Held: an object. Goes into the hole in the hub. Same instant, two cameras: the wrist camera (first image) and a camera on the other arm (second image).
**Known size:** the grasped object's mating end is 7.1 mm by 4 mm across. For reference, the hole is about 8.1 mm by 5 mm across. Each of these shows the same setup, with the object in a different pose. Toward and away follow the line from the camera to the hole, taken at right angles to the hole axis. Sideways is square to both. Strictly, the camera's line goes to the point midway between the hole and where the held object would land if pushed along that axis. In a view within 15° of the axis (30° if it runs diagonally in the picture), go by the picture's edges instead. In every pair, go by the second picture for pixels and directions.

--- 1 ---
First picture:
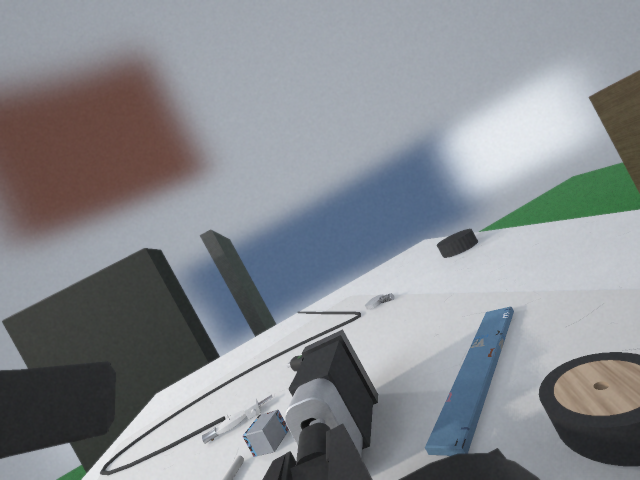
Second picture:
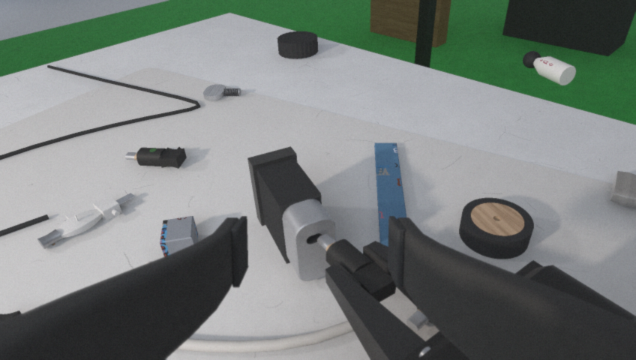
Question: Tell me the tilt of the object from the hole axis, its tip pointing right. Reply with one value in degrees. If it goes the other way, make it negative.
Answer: -11
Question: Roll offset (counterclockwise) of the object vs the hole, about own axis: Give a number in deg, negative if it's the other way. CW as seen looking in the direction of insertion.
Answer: -6
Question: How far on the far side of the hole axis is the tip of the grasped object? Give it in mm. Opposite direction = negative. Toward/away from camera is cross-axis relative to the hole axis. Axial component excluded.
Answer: 1.7
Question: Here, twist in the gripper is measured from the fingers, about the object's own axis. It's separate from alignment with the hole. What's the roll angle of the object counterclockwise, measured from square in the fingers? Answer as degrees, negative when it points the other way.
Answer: -6
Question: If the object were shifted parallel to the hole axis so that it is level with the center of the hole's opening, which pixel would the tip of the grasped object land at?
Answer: (321,236)
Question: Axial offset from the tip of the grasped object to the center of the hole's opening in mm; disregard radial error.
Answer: 1.1 mm

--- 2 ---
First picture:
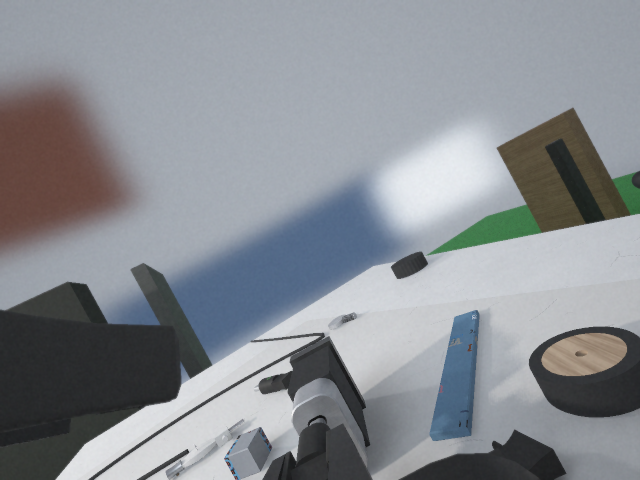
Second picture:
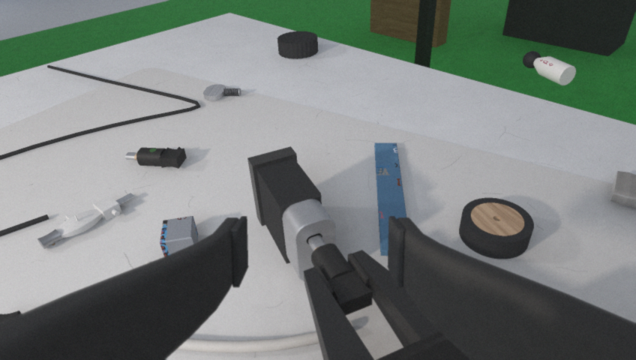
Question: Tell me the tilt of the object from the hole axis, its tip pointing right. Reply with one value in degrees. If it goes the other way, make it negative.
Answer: 0
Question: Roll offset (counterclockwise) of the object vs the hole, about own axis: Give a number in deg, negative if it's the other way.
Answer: 0
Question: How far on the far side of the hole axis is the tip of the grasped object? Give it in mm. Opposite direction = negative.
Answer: 0.2
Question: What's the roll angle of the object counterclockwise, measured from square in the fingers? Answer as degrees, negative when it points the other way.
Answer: 0
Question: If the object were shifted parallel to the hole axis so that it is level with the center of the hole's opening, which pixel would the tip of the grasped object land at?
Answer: (314,239)
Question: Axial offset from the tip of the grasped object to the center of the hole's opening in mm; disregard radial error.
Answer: 0.2 mm

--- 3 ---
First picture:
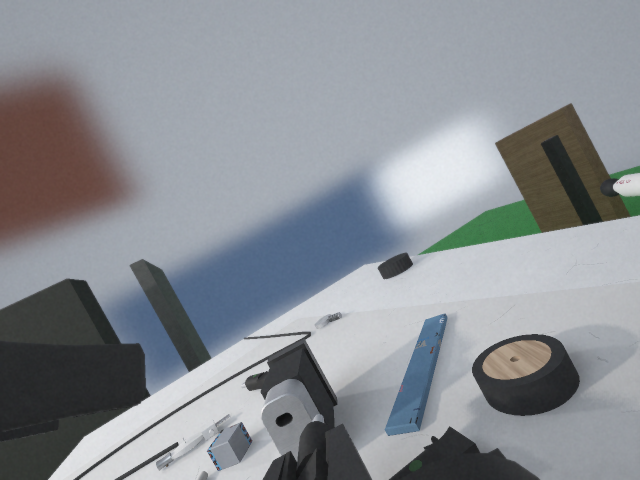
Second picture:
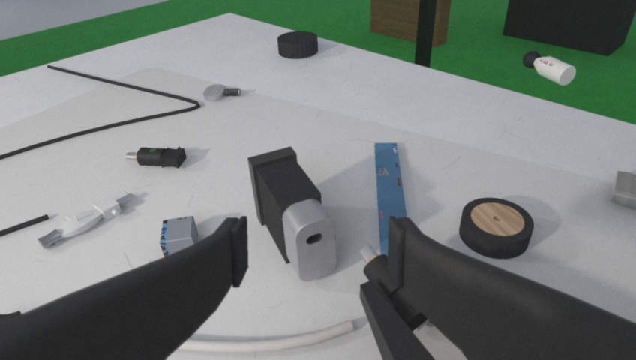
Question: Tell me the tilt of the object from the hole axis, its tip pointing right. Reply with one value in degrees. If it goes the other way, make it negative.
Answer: 1
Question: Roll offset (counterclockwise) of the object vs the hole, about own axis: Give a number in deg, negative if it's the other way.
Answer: 31
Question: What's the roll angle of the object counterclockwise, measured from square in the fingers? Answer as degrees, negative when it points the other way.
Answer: 31
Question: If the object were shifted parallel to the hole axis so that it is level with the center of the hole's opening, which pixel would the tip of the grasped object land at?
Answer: (347,227)
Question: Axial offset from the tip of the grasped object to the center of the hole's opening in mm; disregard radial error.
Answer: 17.6 mm

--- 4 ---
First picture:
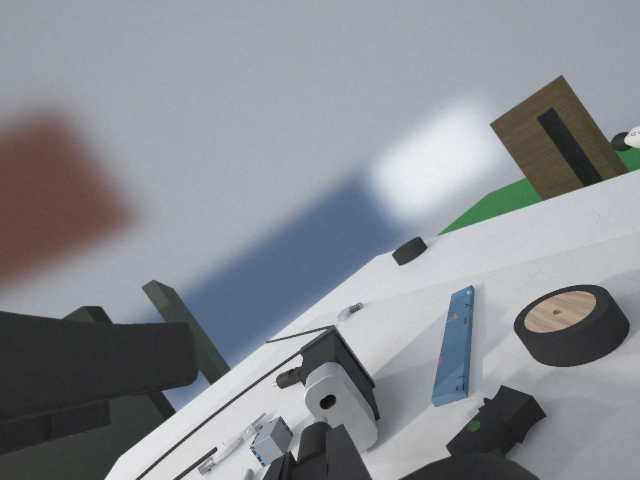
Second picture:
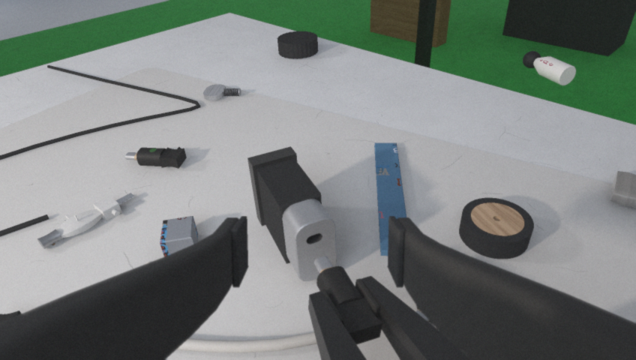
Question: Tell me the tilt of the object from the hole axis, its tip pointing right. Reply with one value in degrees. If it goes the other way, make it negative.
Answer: 2
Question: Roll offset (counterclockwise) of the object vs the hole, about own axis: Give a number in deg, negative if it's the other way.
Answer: -7
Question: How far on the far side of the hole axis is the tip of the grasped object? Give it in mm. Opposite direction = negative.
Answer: -2.2
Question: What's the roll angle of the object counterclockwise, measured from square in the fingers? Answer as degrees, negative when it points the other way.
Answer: 0
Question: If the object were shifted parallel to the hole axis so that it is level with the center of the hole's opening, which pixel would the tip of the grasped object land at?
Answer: (307,239)
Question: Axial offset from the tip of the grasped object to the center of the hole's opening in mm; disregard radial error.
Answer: 15.4 mm
